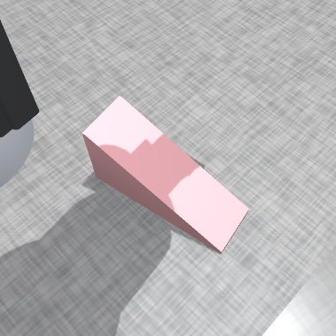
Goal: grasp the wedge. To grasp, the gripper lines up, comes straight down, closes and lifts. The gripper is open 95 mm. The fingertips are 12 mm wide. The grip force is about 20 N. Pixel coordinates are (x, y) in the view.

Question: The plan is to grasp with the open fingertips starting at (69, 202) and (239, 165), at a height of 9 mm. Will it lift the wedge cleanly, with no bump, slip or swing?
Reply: Yes.
